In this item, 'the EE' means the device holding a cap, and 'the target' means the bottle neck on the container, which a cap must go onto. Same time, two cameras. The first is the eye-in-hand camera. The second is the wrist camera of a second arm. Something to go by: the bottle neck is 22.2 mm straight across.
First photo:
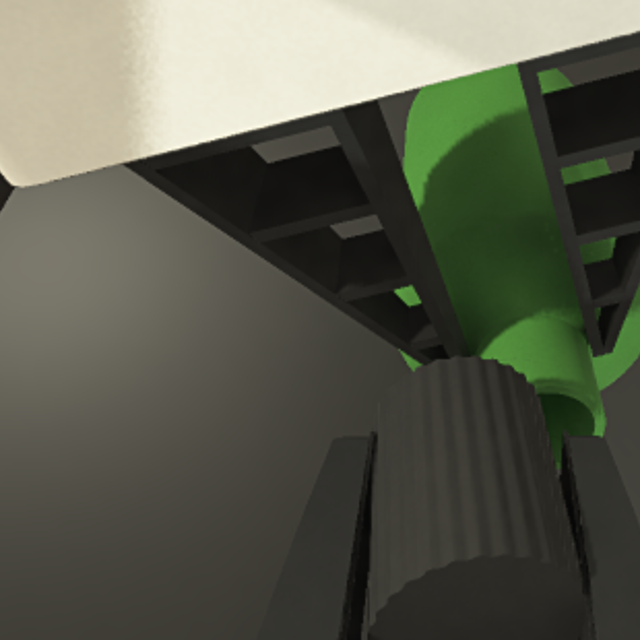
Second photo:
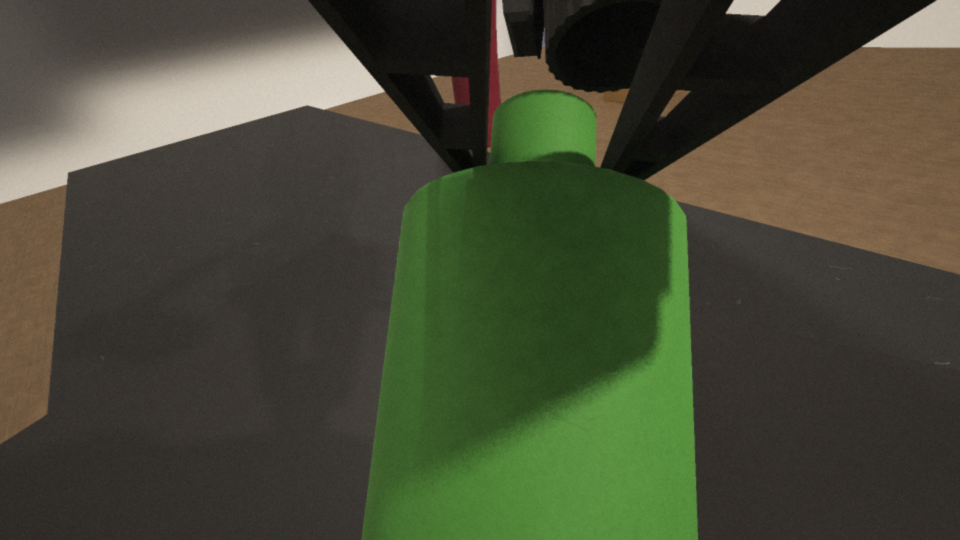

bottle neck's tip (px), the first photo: (543, 430)
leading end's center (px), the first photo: (458, 420)
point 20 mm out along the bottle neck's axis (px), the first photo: (562, 555)
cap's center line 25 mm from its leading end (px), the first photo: (477, 596)
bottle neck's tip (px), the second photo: (543, 120)
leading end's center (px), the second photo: (616, 49)
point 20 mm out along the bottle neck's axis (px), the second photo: (547, 42)
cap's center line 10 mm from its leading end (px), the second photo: (613, 4)
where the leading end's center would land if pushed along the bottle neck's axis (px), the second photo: (616, 78)
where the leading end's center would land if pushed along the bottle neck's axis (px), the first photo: (456, 386)
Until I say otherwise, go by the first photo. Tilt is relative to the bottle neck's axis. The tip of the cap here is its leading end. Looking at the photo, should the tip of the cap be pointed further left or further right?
It should be pointed further right.
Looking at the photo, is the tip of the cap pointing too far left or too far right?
It's pointing too far left.
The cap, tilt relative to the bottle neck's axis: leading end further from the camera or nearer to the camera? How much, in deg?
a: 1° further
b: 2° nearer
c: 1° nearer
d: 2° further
d
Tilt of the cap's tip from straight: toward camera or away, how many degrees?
Away, 2°
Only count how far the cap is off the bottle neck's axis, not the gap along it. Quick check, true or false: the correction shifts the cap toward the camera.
False
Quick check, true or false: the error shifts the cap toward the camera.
True
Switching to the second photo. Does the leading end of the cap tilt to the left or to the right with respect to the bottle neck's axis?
right
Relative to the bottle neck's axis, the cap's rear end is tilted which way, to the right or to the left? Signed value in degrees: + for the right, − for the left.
-4
